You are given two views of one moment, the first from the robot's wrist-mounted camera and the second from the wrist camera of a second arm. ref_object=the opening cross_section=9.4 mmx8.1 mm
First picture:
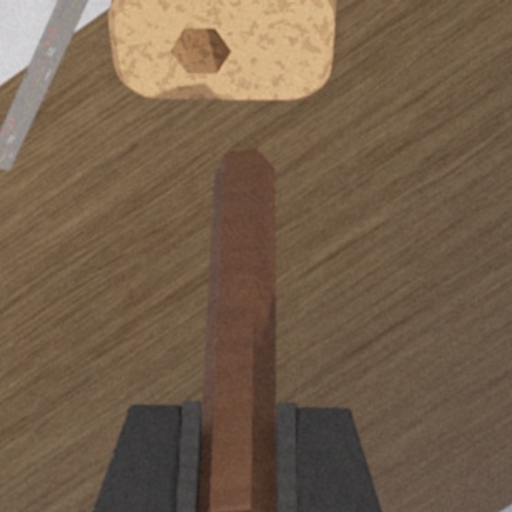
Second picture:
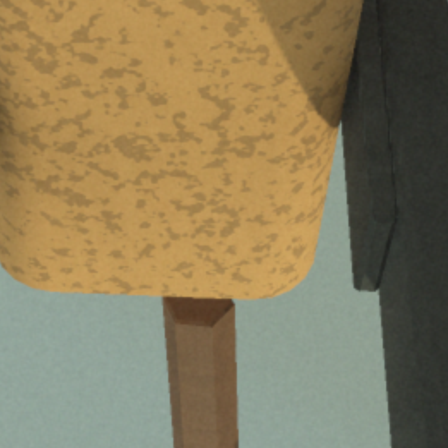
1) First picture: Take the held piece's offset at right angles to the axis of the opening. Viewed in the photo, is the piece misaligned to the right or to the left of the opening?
Right
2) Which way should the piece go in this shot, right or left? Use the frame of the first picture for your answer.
It should go left.
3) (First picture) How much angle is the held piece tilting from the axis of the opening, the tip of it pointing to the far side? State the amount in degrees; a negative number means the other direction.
9
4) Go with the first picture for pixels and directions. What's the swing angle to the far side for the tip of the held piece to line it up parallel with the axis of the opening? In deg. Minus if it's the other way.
-9
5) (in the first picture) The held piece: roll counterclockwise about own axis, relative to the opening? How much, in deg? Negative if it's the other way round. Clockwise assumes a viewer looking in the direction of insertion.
8
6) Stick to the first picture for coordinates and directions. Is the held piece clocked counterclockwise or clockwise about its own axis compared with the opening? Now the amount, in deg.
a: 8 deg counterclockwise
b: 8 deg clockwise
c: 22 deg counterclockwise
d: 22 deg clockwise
a
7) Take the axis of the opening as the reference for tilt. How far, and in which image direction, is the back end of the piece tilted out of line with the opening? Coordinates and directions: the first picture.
3° to the right
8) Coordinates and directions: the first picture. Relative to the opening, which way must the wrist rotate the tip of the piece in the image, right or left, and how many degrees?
Right, 3 degrees
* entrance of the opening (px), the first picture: x=200, y=51
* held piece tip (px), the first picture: x=244, y=171
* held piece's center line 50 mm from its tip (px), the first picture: x=238, y=430
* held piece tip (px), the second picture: x=198, y=298
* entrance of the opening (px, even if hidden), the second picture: x=126, y=212
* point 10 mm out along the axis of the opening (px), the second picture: x=126, y=262
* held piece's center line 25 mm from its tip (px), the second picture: x=204, y=421
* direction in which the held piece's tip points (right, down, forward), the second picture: [-0.11, -0.74, -0.67]
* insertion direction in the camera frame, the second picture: [-0.05, -0.63, -0.77]
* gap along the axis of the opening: 22.1 mm
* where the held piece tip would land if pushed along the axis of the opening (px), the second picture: x=206, y=192
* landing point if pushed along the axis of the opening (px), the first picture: x=257, y=67
